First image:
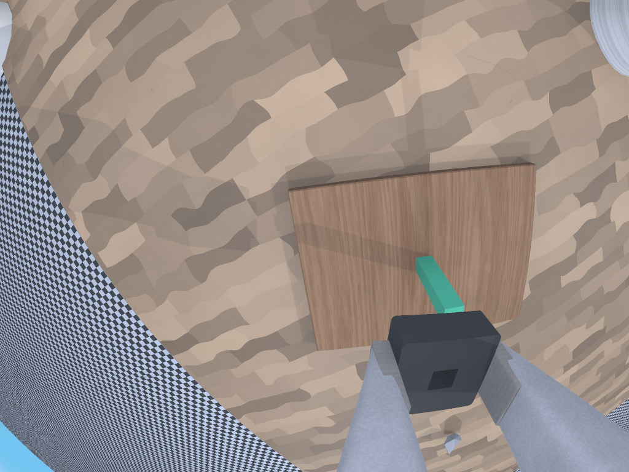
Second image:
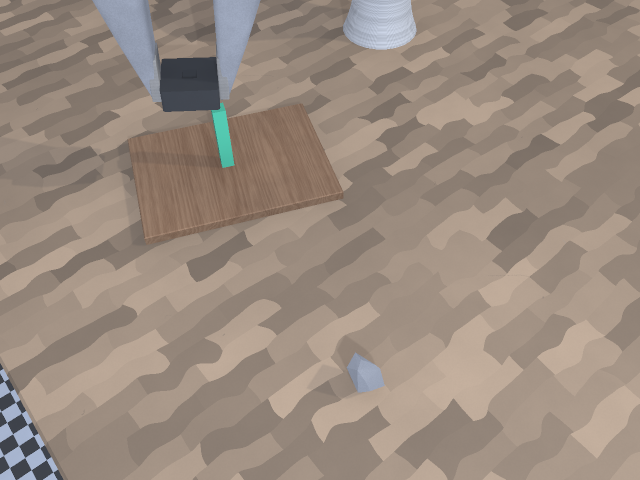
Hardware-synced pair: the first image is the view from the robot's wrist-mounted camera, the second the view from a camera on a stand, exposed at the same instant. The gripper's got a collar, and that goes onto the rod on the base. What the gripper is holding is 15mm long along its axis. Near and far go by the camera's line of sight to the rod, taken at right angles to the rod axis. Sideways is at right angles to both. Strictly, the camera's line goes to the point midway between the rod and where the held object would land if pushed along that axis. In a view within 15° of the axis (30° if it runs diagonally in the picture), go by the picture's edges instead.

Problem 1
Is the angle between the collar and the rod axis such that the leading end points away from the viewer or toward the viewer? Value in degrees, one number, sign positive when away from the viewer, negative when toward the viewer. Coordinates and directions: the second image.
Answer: -0.4
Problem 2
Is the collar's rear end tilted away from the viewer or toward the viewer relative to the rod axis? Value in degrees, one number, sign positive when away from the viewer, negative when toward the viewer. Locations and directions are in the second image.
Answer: +0.4
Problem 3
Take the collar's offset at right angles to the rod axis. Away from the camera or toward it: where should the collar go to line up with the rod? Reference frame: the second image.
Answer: Away from it
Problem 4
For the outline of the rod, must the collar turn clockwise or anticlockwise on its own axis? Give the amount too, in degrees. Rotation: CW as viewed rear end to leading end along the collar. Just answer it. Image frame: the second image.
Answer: 9.9° anticlockwise
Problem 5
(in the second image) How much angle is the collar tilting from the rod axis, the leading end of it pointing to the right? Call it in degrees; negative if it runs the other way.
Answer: -3.6
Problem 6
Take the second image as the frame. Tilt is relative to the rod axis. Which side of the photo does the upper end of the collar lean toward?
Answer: The right.
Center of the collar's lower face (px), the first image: [429, 351]
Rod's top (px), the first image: [453, 316]
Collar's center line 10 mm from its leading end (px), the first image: [438, 369]
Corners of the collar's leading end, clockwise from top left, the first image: [391, 315], [482, 309], [458, 379], [377, 387]
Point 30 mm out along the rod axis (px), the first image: [480, 364]
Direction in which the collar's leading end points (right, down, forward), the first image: [-0.02, -0.32, 0.95]
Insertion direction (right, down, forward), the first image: [0.05, -0.33, 0.94]
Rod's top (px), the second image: [217, 107]
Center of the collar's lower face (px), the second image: [192, 94]
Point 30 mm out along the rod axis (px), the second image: [211, 69]
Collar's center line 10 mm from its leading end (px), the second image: [190, 80]
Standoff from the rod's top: 16.3 mm
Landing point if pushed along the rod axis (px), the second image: [196, 114]
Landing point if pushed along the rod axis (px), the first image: [419, 325]
